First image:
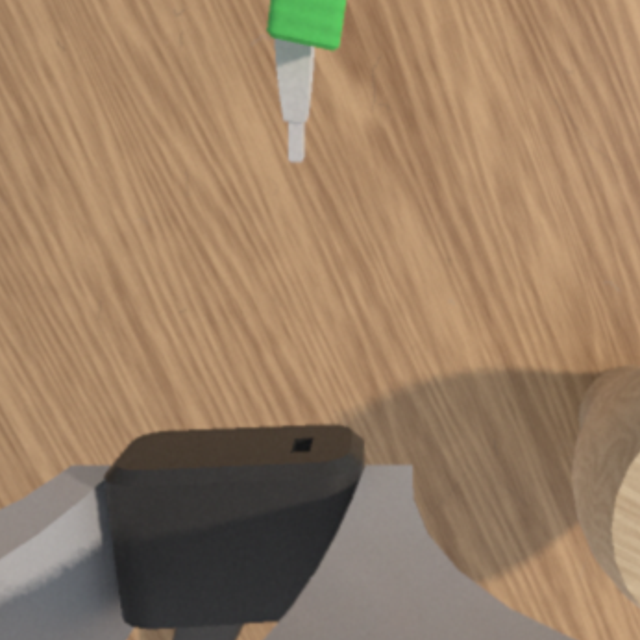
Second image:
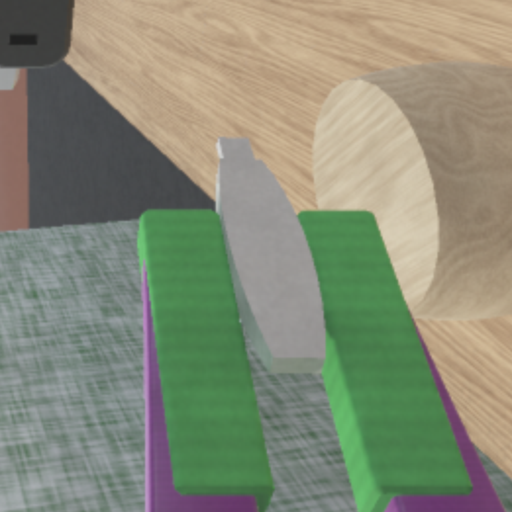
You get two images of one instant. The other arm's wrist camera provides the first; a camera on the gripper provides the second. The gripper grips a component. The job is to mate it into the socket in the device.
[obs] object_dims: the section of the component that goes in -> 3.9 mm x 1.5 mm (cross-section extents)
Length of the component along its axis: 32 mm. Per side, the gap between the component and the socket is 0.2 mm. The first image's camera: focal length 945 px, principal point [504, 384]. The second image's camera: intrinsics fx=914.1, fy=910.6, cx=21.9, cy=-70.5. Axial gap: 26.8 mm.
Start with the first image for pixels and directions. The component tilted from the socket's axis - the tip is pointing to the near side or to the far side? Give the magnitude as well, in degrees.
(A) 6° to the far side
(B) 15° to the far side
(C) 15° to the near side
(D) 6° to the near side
A
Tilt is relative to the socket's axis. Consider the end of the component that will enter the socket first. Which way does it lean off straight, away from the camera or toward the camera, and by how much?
Away from the camera, 6°
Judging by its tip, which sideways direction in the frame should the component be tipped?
Right
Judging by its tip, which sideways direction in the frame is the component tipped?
Left
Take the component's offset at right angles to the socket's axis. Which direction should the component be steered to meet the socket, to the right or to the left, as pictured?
It should be steered to the left.
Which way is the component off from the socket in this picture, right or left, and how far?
Right, 1.4 mm
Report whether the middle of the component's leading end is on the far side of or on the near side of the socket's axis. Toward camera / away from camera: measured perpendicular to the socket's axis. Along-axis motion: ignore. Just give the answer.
far side
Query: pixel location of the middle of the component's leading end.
[296, 159]
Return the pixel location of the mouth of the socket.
[302, 444]
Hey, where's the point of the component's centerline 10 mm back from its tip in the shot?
[295, 68]
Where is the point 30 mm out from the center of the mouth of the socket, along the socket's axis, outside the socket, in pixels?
[281, 134]
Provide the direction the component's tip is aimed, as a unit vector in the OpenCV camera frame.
[-0.07, 0.93, 0.36]
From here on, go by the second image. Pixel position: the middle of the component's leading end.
[232, 141]
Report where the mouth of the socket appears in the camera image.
[23, 39]
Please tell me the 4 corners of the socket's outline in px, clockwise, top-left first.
[9, 34], [38, 34], [37, 44], [9, 45]
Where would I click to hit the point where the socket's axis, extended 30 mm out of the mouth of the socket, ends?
[49, 170]
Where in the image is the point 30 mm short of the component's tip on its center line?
[292, 347]
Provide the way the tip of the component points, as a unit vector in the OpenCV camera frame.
[0.00, -0.48, 0.88]
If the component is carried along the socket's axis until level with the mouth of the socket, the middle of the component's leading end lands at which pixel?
[178, 31]
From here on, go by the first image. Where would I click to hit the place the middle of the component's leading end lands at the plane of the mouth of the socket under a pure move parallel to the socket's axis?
[310, 380]
